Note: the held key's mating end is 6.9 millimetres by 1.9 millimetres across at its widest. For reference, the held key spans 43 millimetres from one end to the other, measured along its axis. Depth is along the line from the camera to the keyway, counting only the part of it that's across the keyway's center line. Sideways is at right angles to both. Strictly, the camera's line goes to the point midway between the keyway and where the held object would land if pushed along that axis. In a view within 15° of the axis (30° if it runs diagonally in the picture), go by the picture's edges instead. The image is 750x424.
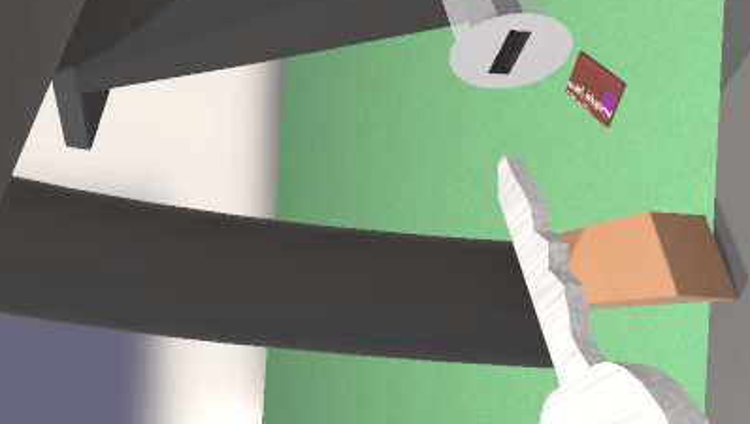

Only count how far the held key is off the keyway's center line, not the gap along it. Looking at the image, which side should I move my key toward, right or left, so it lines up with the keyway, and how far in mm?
Right, 4.0 mm
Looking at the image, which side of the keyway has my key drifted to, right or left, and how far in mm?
Left, 4.0 mm
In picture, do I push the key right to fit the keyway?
Yes
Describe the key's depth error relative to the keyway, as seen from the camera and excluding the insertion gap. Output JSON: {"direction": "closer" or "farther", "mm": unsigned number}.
{"direction": "farther", "mm": 7.1}
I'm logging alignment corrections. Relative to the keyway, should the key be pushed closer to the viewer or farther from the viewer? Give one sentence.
It should be pushed closer to the viewer.
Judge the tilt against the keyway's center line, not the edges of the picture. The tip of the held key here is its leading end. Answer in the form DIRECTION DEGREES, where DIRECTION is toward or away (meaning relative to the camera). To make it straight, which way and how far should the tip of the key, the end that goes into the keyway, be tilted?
away 3
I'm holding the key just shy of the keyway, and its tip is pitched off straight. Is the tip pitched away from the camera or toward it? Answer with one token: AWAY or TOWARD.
TOWARD
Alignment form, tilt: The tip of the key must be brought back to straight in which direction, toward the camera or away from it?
The tip must be brought back 3° away from the camera.
